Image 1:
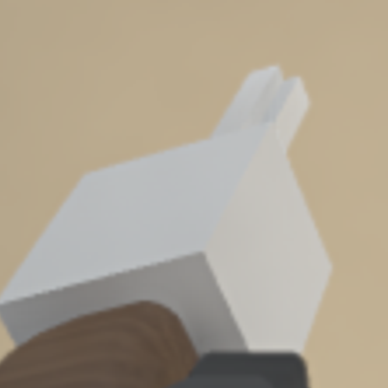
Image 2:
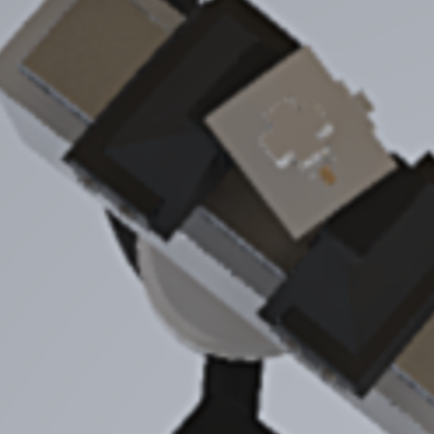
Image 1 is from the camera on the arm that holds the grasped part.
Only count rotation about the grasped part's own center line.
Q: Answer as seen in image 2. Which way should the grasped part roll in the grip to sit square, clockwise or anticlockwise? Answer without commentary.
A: anticlockwise
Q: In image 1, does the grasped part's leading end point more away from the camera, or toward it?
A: away
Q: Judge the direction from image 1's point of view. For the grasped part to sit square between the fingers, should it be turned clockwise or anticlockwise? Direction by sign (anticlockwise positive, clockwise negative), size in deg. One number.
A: -13
